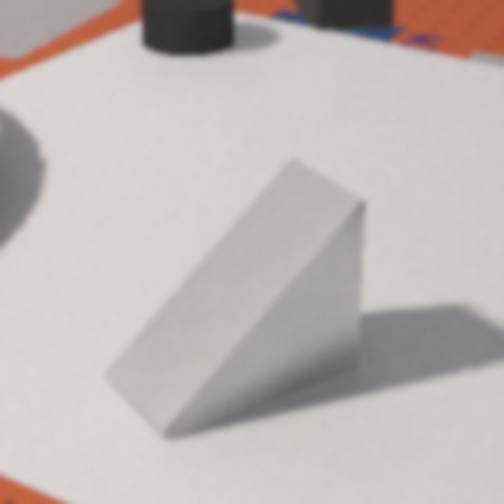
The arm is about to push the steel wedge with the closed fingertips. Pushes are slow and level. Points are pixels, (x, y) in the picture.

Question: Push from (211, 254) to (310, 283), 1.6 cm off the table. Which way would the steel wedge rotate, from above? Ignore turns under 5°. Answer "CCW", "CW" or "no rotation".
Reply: CW
